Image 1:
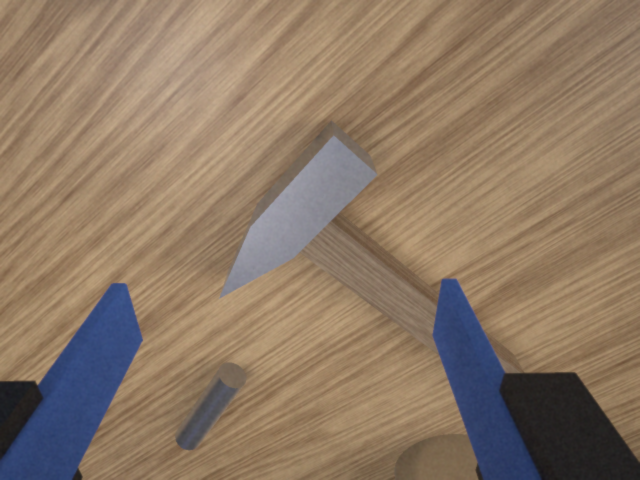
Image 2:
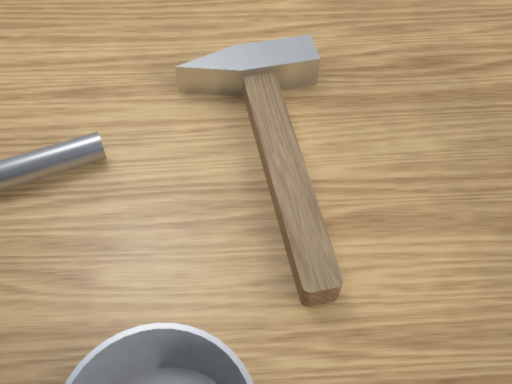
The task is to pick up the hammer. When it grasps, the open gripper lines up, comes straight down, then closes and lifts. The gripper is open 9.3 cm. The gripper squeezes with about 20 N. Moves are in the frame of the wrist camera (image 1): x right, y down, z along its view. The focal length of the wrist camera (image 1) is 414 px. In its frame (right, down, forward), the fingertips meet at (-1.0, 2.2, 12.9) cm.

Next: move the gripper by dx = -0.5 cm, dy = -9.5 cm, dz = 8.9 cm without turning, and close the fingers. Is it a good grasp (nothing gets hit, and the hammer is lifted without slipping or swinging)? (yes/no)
no
